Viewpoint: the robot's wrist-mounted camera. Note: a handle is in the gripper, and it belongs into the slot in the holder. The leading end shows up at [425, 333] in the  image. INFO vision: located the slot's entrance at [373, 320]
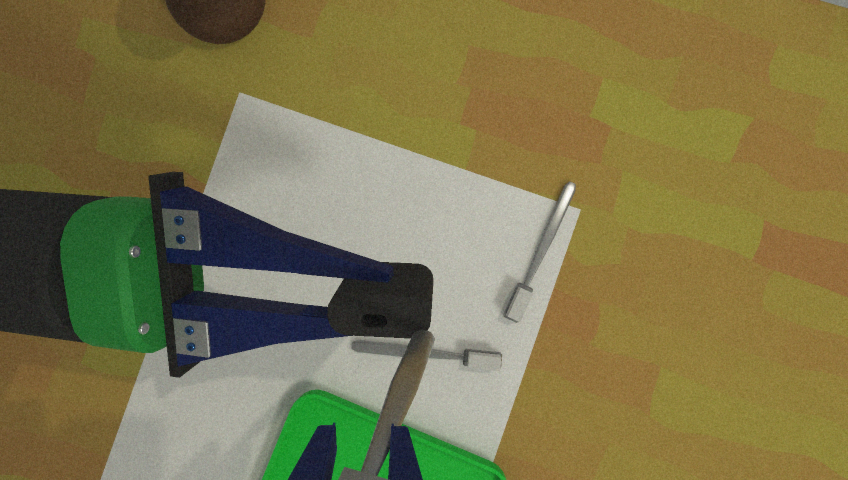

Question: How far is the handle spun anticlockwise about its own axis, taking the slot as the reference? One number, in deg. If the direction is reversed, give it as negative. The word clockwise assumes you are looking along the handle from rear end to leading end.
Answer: -8

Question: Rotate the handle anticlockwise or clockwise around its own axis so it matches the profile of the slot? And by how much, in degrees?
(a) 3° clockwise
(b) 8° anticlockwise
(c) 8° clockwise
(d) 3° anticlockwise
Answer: b

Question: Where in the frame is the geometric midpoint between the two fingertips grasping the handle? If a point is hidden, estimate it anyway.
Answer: [363, 436]

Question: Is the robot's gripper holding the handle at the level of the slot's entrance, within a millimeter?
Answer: yes

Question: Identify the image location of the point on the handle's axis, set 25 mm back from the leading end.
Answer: [412, 365]

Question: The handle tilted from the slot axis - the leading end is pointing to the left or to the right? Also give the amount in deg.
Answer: 8° right

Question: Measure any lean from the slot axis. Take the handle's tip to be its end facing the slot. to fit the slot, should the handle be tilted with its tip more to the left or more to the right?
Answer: left

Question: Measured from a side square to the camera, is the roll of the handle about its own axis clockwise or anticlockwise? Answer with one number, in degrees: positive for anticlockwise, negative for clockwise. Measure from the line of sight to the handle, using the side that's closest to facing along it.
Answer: 10

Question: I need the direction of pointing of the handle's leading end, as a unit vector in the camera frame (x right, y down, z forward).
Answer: [0.19, -0.24, 0.95]

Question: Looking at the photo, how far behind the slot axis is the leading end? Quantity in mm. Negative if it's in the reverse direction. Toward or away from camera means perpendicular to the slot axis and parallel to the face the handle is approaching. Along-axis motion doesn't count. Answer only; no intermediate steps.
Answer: 0.3

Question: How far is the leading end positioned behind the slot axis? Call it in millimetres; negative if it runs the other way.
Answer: 0.3

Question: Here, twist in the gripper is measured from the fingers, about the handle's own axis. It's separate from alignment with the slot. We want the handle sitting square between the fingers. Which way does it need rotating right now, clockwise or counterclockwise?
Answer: It needs rotating counterclockwise, by 8°.

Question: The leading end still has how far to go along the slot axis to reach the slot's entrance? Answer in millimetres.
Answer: 0.5 mm
